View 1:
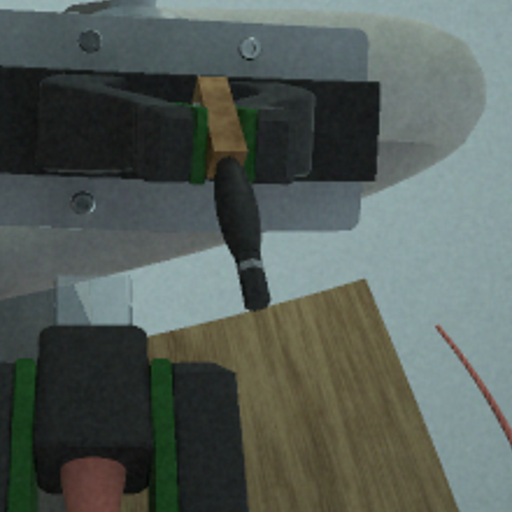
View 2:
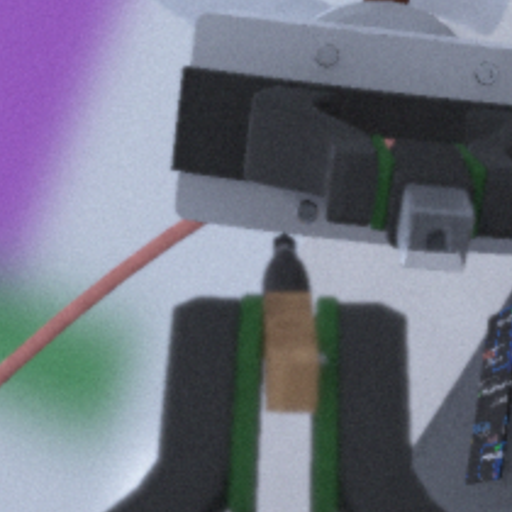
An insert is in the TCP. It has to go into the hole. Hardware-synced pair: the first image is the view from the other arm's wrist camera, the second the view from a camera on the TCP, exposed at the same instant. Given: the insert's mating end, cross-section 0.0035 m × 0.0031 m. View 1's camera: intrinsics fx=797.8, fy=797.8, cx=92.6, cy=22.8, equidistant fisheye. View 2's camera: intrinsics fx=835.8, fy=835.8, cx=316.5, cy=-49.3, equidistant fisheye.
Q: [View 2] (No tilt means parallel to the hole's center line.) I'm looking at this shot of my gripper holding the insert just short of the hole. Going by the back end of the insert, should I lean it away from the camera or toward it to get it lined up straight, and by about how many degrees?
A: Away from the camera, 7.0°
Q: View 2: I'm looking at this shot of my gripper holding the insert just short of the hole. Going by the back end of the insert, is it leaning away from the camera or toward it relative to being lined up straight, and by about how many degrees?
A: Toward the camera, 7.0°
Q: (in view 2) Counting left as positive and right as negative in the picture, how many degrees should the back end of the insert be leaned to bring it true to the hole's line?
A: 4.9°
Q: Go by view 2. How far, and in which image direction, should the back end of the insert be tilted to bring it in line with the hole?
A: 4.9° to the left
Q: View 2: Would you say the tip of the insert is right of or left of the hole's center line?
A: left
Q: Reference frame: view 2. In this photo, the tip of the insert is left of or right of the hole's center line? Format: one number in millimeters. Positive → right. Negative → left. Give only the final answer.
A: -21.0
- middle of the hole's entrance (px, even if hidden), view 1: (93, 298)
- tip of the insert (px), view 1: (258, 305)
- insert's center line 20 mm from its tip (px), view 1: (231, 185)
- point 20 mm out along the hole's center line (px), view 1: (93, 188)
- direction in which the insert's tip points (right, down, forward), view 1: [0.06, 0.63, -0.78]
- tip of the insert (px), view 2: (283, 244)
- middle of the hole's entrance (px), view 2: (438, 242)
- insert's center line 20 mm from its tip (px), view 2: (286, 302)
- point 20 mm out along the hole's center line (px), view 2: (457, 318)
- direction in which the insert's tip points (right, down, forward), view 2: [-0.05, 0.00, 1.00]
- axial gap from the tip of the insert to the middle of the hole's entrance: 0.4 mm
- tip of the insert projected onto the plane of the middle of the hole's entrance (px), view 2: (284, 243)
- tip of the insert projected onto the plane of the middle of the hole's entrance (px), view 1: (258, 307)
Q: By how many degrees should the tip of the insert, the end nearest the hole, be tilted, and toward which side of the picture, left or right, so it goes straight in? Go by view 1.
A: 2.4° to the left
